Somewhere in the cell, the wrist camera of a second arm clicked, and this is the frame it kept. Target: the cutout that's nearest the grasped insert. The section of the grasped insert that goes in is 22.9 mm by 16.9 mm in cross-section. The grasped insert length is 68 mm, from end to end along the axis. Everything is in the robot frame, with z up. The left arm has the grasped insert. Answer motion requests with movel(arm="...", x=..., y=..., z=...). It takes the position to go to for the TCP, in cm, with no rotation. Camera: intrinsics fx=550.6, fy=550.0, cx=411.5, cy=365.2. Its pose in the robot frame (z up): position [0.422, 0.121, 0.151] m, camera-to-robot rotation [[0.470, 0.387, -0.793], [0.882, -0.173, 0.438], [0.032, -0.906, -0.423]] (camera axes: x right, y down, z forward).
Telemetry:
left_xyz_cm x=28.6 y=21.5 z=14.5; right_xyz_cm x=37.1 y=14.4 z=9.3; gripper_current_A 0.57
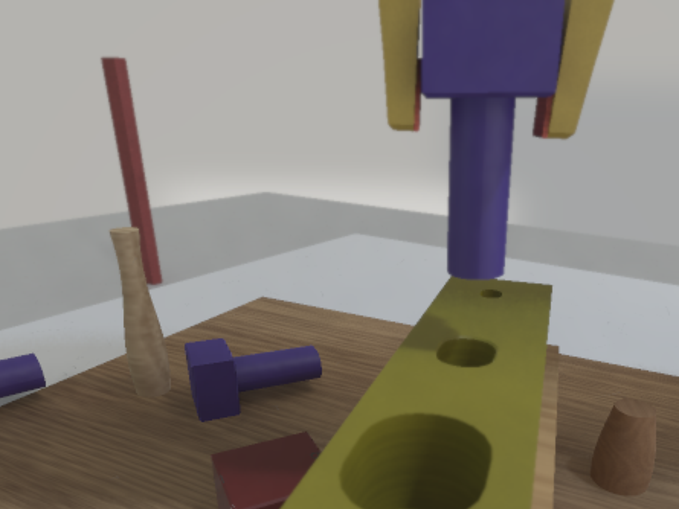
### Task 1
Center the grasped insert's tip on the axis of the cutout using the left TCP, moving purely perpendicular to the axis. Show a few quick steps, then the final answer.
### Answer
Now at x=28.6 y=21.5 z=14.5
Move by x=0.5 y=-0.4 z=0.0
x: 28.6 + 0.5 = 29.1
y: 21.5 - 0.4 = 21.1
z: 14.5 + 0.0 = 14.5
Answer: movel(arm="left", x=29.1, y=21.1, z=14.5)
